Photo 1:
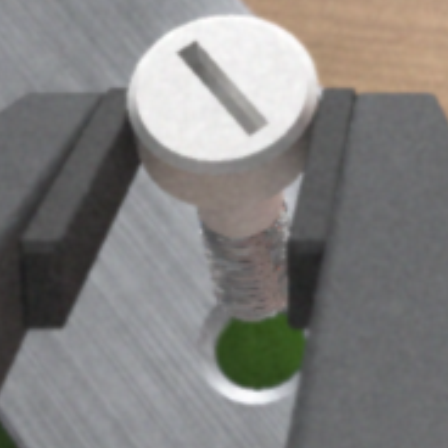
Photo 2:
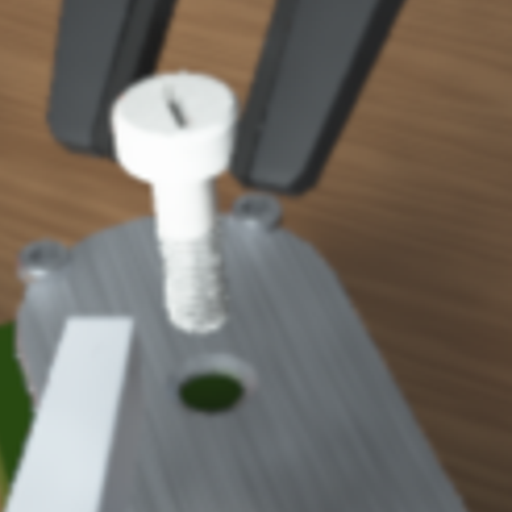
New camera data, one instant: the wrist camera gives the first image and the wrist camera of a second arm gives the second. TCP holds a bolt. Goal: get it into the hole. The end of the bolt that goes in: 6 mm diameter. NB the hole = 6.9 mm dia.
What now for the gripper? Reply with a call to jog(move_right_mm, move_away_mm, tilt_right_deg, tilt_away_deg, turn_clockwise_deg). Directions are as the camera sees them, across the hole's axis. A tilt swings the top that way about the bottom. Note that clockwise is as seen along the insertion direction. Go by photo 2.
jog(0.4, -0.2, 1, 0, 0)
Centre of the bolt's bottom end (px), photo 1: (254,284)
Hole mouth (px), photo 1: (259,343)
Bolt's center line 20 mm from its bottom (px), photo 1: (229,130)
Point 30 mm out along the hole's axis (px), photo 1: (217,125)
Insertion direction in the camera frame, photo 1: [0.00, 0.64, 0.76]
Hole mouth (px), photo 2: (211,384)
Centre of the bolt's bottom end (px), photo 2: (200,313)
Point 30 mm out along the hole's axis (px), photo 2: (186,142)
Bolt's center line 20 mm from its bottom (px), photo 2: (180,147)
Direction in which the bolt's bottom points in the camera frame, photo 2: [0.02, 0.78, 0.63]
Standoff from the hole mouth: 0.0093 m
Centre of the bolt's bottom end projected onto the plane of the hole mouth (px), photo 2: (207,383)
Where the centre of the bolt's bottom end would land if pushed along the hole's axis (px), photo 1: (265,343)
